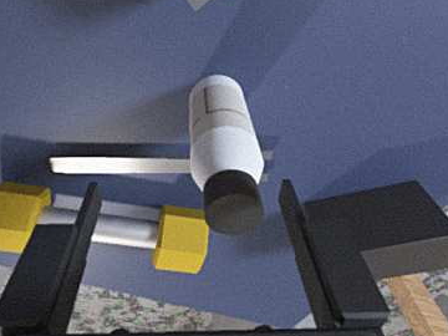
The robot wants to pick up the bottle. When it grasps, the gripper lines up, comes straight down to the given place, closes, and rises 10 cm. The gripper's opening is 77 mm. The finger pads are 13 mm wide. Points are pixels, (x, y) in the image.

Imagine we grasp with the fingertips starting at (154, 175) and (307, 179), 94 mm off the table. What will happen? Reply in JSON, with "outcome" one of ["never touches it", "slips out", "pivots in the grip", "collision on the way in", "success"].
{"outcome": "success"}
